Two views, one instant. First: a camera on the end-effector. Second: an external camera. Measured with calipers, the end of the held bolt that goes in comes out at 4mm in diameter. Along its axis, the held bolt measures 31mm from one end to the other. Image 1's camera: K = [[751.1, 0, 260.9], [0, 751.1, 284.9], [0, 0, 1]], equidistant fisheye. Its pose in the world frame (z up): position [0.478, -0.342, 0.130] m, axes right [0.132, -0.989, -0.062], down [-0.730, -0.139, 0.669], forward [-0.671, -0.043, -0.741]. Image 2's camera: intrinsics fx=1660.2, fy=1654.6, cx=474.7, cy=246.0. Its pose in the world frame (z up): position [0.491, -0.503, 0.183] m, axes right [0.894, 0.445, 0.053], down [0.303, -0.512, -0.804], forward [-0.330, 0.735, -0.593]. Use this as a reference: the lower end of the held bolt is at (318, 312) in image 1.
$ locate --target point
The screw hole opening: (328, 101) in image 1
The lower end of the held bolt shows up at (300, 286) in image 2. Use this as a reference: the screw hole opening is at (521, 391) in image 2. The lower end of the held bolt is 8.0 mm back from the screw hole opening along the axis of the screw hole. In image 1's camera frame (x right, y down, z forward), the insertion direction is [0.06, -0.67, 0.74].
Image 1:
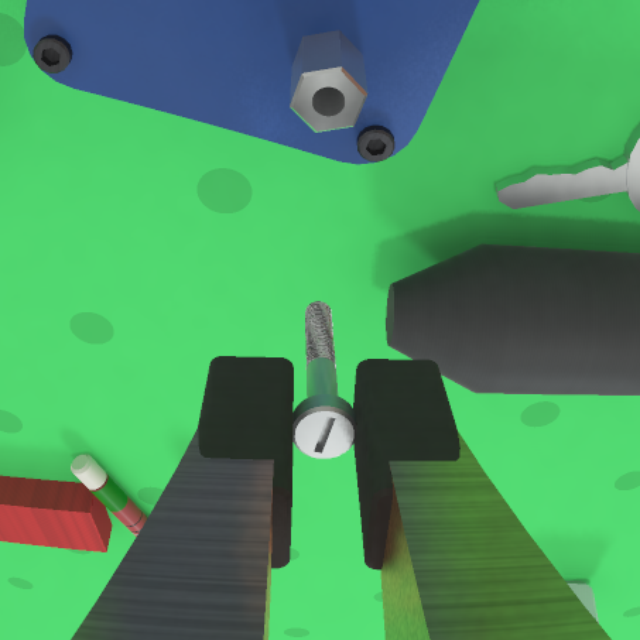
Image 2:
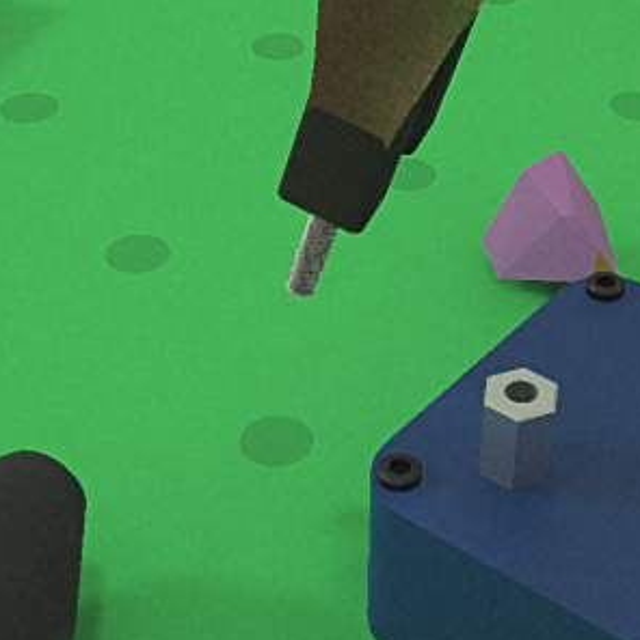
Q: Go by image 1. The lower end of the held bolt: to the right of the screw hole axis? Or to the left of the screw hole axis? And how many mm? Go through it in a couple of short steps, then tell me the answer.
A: Tip at (318, 312), screw hole at (328, 101)
Gap along the axis ≈ 8.0 mm
Pushed straight in, it lands at (318, 276)
Its miss has a component of 11.0 px to the left
Scale that way ≈ 6.92 px/mm
Offset = 11.0 / 6.92 = 1.6 mm
Answer: 1.6 mm left

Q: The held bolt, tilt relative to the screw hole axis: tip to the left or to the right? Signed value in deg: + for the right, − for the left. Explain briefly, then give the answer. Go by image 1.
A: Tip at (318, 312)
30 mm back along its center line: (324, 432)
If it were straight, that would be at (315, 481)
The difference has a component of 8.4 px to the right
At about 8.41 px/mm, that's 8.4 / 8.41 = 1.0 mm
Its tail end leans asin(1.0 / 30) = 2° that way, so its tip points to the left
Answer: -2

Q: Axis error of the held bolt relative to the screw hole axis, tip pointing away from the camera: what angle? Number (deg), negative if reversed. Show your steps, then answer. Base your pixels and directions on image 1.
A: Tip at (318, 312)
30 mm back along its center line: (324, 432)
If it were straight, that would be at (315, 481)
The difference has a component of 40.7 px nearer to the camera
At about 4.77 px/mm, that's 40.7 / 4.77 = 8.5 mm
Its tail end leans asin(8.5 / 30) = 16° that way, so its tip points further from the camera
Answer: 16

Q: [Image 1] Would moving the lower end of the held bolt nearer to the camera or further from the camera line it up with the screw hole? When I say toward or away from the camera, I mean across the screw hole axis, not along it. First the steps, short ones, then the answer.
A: Image 1: tip at (318, 312), screw hole at (328, 101)
Image 2: tip at (300, 286), screw hole at (521, 391)
Let g be the gap along the axis, d the offset away from image 1's camera, and s the offset to the right in image 1
s ≈ -1.6 mm
In image 1 it looks 31.0 mm out along the axis: 0.47 g + 0.88 d + 0.01 s = 31.0
In image 2 it looks 10.9 mm out along the axis: 0.75 g + 0.12 d - 0.65 s = 10.9
Solving: g = 8.2 mm, d = 30.9 mm
Answer: nearer
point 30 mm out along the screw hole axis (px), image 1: (331, 243)
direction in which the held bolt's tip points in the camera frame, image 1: [0.04, -0.43, 0.90]
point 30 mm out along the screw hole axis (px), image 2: (538, 202)
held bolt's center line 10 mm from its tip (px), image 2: (320, 233)
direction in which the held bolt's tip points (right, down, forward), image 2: [-0.32, 0.69, 0.65]
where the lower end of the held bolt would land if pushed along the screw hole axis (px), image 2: (301, 334)

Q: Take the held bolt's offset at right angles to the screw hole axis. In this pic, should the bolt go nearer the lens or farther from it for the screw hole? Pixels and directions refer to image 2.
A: Nearer

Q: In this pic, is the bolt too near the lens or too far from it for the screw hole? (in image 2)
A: Too far

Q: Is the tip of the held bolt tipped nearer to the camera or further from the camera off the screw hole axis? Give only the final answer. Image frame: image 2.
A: further
